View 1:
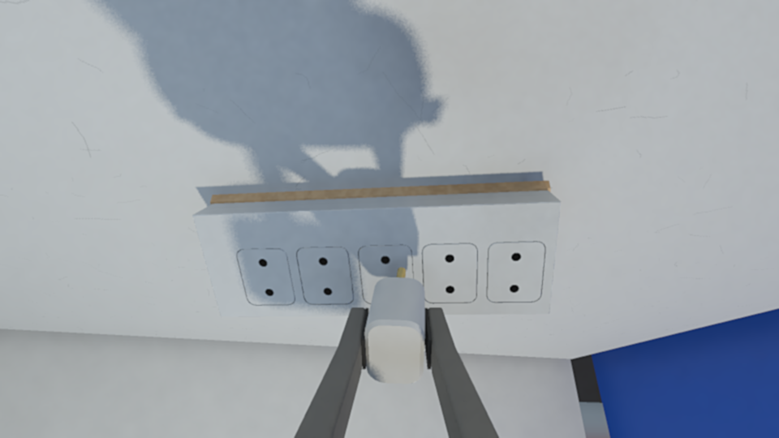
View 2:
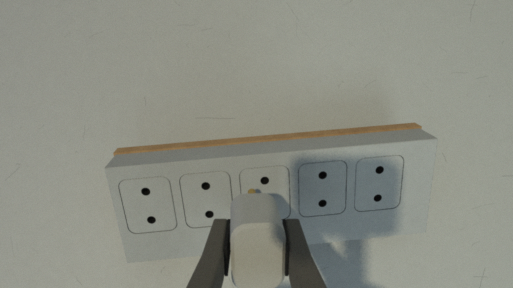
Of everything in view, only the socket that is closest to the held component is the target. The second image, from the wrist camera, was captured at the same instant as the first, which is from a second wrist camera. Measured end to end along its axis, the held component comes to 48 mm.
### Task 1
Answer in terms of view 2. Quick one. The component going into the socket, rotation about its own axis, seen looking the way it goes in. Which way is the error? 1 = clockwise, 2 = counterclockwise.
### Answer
1

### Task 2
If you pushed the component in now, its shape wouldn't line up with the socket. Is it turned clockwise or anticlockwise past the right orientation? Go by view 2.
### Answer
It's turned clockwise past it.

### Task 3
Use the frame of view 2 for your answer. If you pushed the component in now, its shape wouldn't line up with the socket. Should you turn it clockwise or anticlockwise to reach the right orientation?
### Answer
Turn it anticlockwise.

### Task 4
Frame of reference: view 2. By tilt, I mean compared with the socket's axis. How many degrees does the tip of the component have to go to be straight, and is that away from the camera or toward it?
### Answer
3.8°, toward the camera

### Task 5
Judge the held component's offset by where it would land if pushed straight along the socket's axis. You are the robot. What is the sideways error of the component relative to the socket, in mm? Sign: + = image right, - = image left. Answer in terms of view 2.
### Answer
-9.0 mm

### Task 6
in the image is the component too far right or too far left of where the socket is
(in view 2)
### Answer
too far left
